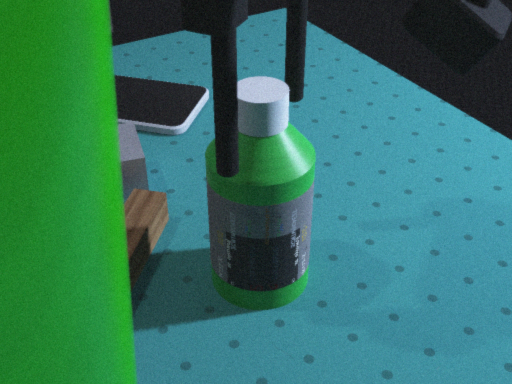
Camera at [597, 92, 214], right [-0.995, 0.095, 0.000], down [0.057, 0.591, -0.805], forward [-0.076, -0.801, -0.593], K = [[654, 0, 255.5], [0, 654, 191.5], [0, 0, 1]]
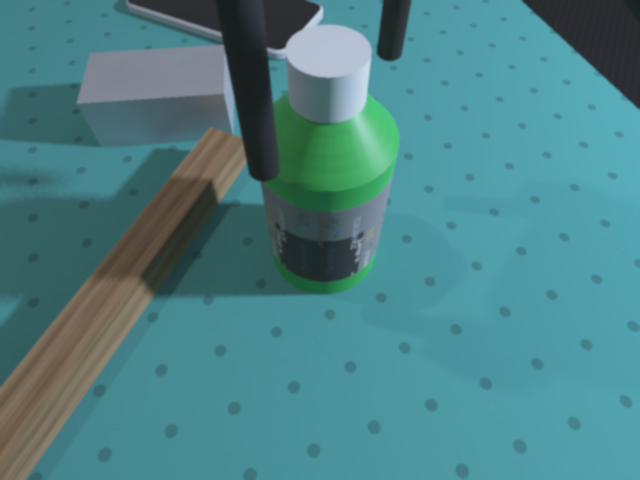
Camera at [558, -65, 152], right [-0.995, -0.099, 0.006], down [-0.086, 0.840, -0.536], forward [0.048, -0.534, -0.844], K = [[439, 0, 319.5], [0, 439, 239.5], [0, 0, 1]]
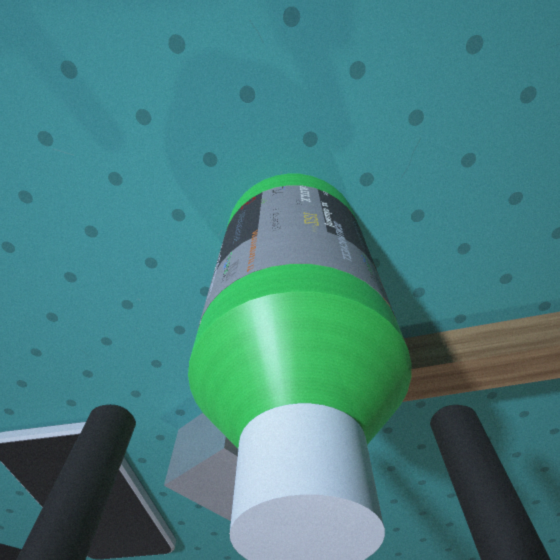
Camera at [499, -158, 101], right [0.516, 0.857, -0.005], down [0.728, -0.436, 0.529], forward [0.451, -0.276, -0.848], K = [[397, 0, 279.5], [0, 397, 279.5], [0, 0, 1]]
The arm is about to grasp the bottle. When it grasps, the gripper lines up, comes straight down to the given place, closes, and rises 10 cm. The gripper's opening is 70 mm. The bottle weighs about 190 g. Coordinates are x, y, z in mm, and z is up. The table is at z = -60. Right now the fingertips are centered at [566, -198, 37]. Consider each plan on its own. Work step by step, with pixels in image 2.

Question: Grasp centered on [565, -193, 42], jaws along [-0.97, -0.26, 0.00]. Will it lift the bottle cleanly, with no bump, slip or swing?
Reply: Open fingertips: [238, 116] and [426, 96]
Their height above the table: 102 mm
Way in: clear.
The fingers overlap it by 22 mm from their tips.
Width at the pads: 28 mm
Once gripped, the pads press on it about 25° from head-on.
Weight: about 190 g
Center of mass: [325, 190], 2 mm horizontally from the middle of where it's gripped
The pads can hold that.
Answer: Yes

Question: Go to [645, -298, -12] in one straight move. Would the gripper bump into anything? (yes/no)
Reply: Path of the gripper's tip: [333, 107] to [215, 51]
Height above the table: 97 mm to 48 mm
Nothing is in the way.
Answer: no

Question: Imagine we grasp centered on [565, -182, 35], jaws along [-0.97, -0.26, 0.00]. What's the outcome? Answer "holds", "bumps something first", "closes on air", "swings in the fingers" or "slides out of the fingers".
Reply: Open fingertips: [237, 153] and [424, 131]
Their height above the table: 95 mm
Way in: clear.
The fingers overlap it by 29 mm from their tips.
They meet a corner or a slope.
That's too steep for friction to hold.
Answer: slides out of the fingers
